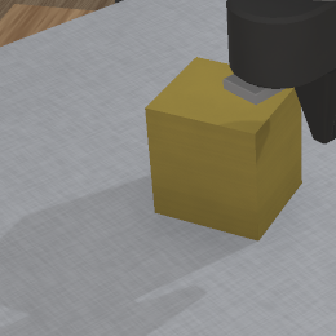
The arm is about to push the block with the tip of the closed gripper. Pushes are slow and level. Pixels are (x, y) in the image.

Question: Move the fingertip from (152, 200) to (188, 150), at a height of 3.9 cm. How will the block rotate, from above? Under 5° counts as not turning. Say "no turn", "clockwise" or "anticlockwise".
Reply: clockwise
